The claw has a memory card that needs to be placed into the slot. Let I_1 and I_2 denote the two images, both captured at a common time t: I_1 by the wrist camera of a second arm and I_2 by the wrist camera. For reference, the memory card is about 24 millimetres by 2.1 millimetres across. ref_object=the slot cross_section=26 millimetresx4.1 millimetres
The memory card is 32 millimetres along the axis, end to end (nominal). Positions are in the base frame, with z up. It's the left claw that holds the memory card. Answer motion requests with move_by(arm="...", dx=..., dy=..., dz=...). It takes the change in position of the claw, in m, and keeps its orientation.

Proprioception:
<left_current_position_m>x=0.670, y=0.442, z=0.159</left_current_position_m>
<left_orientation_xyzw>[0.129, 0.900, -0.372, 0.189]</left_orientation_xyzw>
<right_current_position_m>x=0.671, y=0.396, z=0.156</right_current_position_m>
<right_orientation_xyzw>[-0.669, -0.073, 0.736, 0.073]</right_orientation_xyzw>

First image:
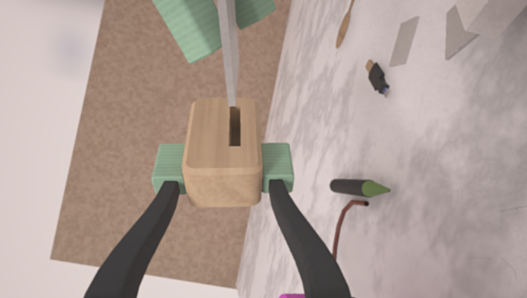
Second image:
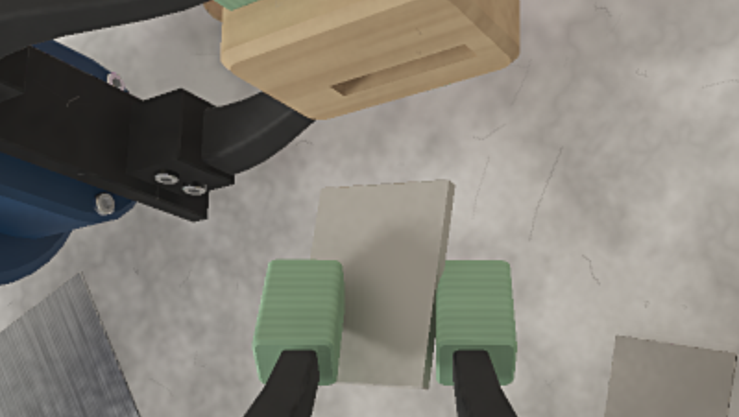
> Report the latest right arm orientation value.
[-0.669, -0.073, 0.736, 0.073]
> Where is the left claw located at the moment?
x=0.670, y=0.442, z=0.159
